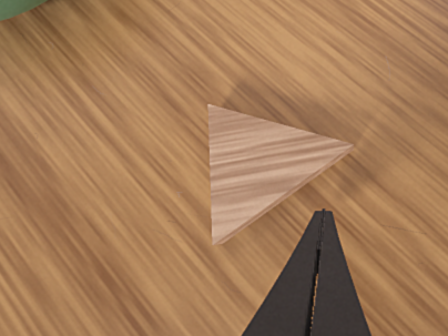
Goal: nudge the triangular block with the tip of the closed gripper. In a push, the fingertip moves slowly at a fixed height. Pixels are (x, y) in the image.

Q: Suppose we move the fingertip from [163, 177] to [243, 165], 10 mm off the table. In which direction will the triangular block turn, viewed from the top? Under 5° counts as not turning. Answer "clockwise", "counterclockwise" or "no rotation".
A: no rotation
